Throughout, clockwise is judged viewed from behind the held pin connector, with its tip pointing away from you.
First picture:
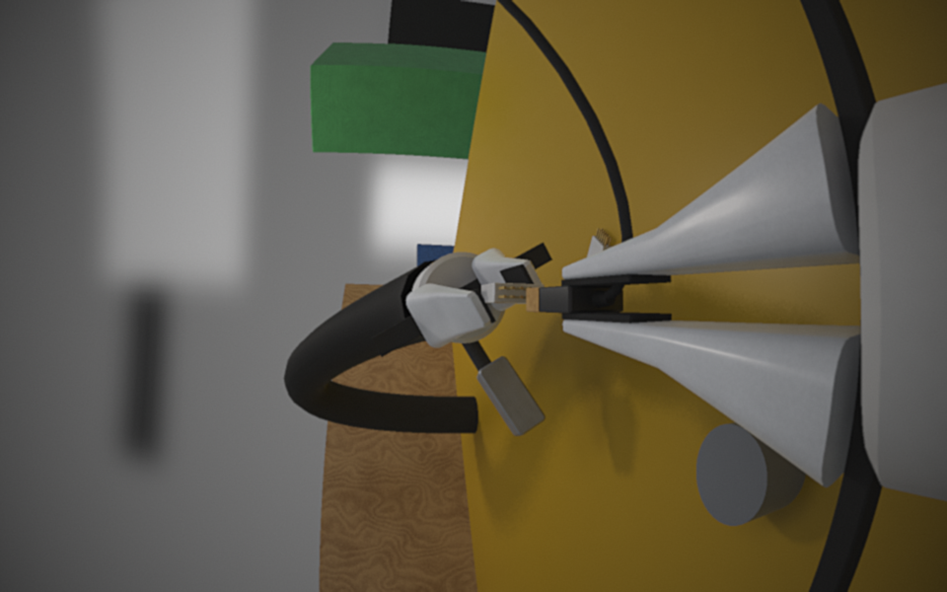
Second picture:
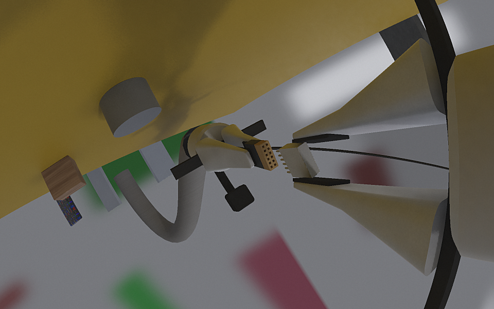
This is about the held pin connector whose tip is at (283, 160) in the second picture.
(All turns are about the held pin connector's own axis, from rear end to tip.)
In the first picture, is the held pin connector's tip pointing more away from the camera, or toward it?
toward
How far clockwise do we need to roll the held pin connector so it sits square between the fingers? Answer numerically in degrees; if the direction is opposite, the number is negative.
30
